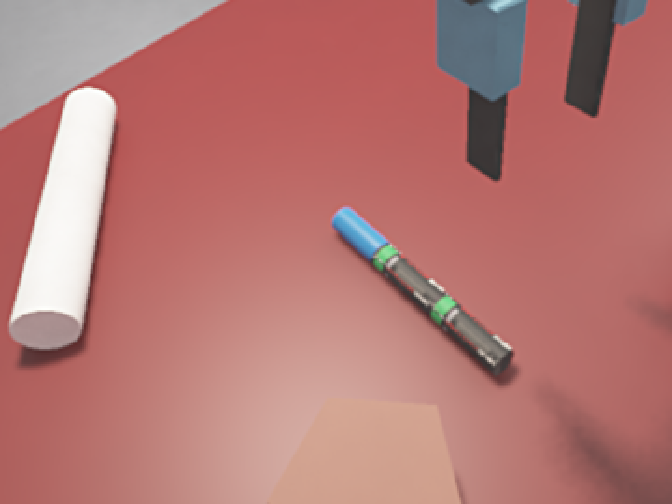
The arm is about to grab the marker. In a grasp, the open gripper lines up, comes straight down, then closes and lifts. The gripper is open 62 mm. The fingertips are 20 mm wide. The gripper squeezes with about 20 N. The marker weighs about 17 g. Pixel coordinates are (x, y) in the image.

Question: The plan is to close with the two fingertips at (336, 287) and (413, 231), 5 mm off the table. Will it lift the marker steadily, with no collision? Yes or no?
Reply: Yes
